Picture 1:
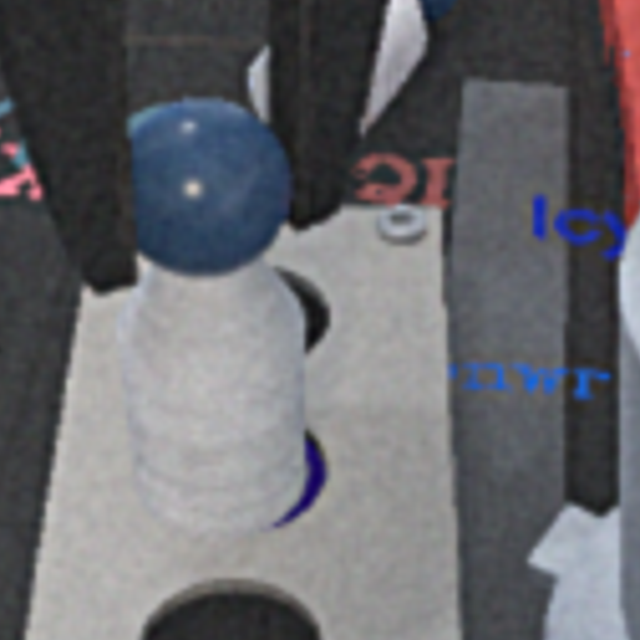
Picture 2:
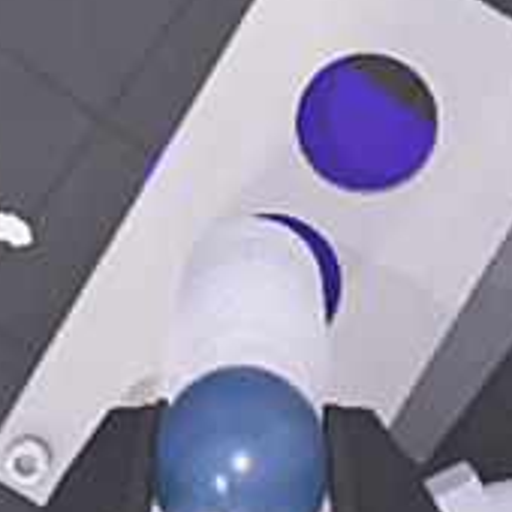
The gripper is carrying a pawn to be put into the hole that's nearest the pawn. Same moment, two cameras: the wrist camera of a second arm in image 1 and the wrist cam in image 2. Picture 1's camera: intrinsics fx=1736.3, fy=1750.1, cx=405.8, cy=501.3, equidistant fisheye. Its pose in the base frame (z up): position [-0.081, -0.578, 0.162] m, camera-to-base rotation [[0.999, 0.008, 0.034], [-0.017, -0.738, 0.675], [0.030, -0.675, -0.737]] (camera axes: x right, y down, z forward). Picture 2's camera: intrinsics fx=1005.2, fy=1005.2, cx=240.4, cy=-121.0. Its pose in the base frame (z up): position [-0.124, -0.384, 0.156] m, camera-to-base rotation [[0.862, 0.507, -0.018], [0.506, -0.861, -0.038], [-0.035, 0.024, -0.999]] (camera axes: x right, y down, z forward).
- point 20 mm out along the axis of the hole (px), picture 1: (234, 342)
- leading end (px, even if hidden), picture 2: (251, 285)
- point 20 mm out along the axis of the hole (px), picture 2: (270, 353)
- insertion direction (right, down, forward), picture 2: [0.03, -0.02, 1.00]
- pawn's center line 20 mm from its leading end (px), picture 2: (247, 354)
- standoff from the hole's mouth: 0 mm
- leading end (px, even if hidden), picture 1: (220, 477)
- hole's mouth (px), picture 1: (241, 468)
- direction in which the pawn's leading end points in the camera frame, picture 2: [0.03, -0.02, 1.00]
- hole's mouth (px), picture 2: (271, 284)
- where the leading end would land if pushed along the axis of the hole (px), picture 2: (251, 285)

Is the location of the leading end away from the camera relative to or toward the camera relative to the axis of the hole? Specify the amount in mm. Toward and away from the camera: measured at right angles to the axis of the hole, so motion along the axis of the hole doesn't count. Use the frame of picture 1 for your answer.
1 mm toward
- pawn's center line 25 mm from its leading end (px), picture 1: (209, 316)
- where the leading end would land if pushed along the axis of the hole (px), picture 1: (220, 478)
